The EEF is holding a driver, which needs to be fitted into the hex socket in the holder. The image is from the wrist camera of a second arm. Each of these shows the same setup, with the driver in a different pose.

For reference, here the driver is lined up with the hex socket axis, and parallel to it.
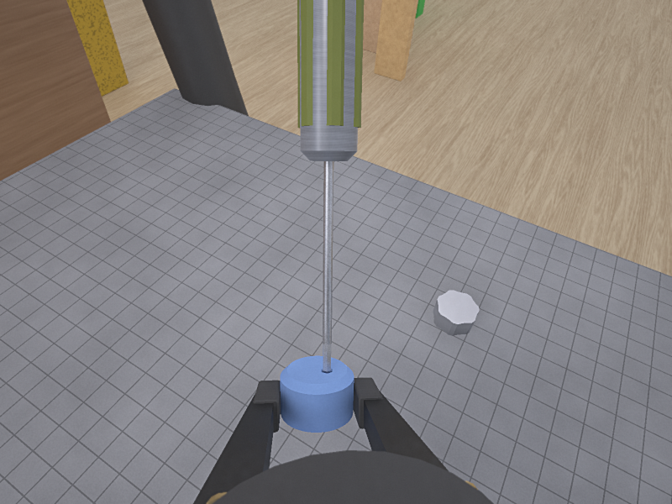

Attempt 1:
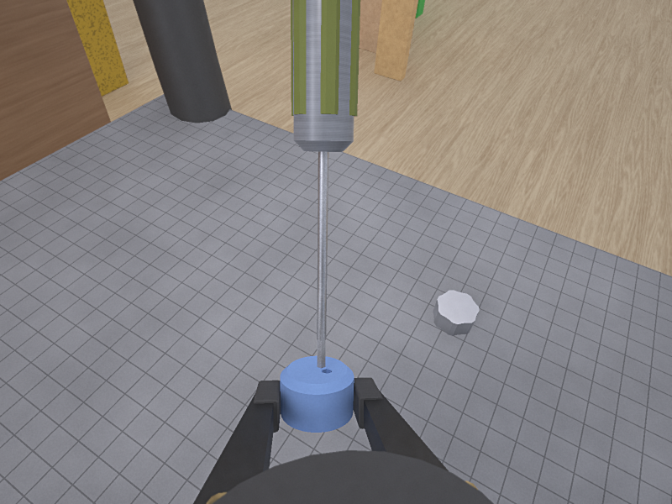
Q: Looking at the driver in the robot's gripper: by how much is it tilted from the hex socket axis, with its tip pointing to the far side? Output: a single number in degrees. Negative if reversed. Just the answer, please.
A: 2
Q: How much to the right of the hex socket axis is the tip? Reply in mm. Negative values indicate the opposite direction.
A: -2
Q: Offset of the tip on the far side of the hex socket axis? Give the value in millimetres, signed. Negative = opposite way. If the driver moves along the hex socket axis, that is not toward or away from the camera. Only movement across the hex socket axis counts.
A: -3
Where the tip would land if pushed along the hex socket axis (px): (321, 374)

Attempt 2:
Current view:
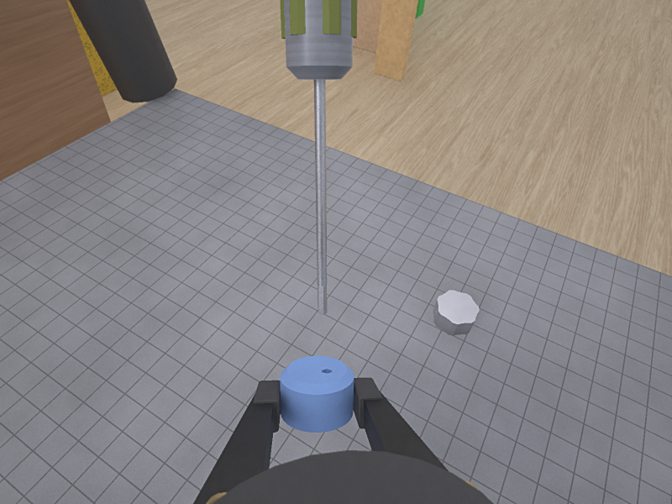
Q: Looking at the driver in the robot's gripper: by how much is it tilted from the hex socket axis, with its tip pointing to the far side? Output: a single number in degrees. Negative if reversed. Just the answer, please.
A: 8
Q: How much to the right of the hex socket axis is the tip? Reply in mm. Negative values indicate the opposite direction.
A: -2
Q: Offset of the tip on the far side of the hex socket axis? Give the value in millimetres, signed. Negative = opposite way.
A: -4
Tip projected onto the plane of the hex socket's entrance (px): (322, 376)

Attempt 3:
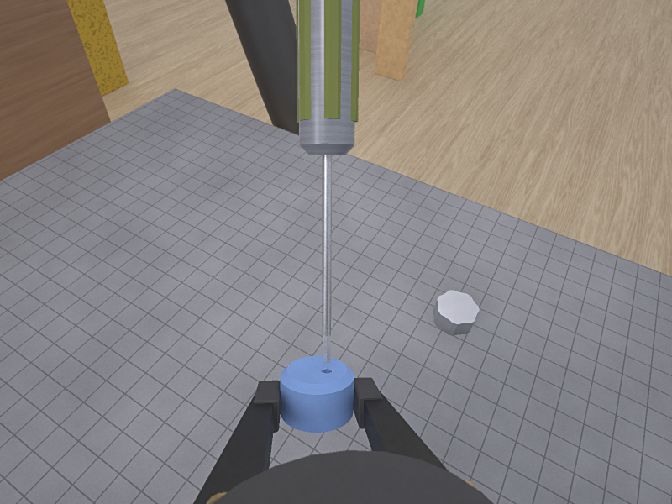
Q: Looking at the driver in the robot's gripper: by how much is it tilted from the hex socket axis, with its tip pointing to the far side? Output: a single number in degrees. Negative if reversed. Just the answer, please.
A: -2
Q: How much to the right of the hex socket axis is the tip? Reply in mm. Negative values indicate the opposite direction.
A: 0
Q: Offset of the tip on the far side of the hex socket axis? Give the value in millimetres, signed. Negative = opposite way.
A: 2
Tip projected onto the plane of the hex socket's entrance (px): (326, 367)

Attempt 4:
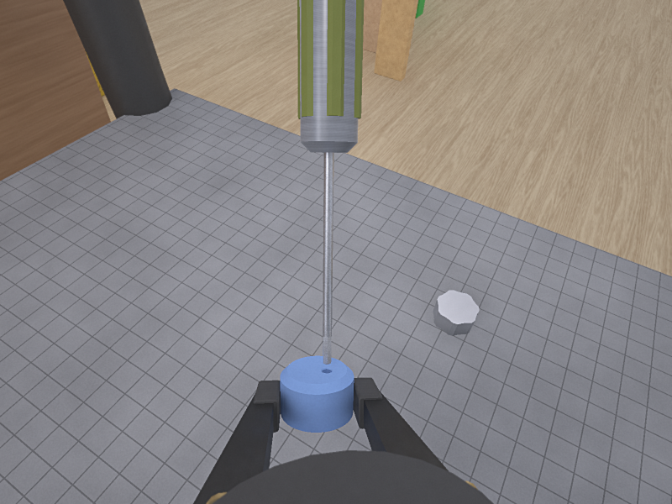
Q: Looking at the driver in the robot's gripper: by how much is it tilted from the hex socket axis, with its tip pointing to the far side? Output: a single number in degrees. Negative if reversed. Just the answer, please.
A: 0
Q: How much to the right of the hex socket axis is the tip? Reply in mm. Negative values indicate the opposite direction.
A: 0
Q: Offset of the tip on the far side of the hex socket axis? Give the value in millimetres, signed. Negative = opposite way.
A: 0
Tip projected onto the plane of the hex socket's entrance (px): (326, 370)

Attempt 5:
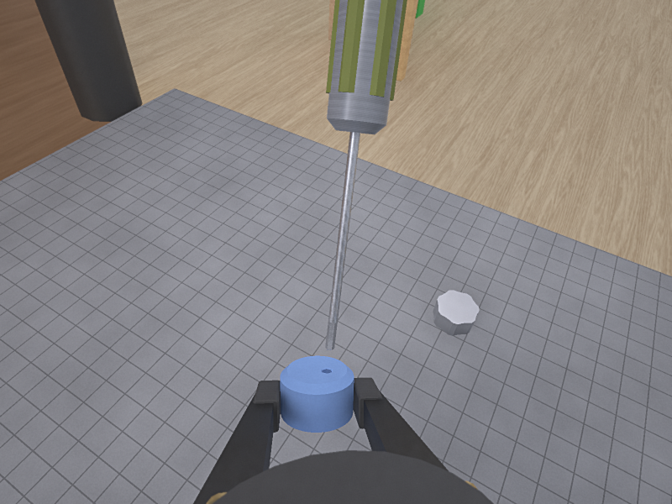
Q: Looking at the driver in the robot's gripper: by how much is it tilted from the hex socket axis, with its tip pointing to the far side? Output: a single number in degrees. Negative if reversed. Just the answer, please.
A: 3
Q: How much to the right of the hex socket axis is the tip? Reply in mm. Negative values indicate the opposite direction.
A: 1
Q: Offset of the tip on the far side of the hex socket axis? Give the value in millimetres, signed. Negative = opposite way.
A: -2
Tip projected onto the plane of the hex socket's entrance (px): (329, 372)

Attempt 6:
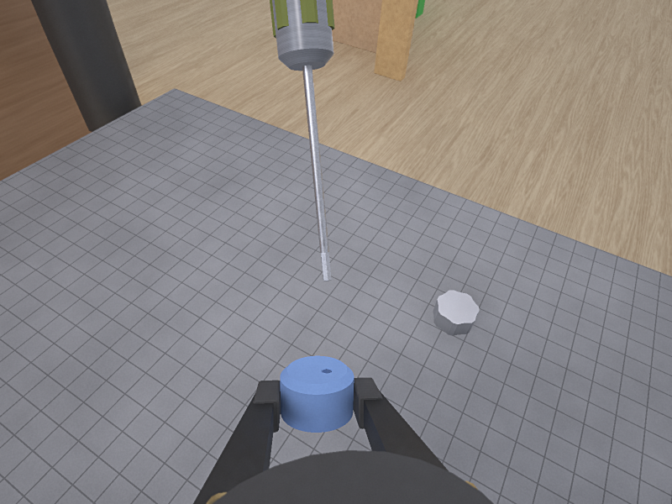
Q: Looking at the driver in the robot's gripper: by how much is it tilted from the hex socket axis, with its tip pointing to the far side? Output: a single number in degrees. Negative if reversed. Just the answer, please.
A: -1
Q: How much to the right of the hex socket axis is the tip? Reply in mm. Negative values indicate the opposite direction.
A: 0
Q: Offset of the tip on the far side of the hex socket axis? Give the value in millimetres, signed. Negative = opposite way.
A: 8
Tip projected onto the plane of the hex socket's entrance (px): (326, 359)
